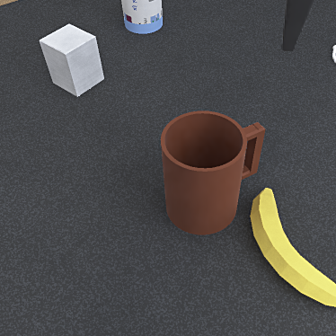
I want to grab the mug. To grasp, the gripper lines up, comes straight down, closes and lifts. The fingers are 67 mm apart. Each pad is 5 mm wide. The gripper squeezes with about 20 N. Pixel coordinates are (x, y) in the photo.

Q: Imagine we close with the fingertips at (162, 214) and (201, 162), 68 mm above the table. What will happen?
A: It's held firmly, and lifts cleanly.
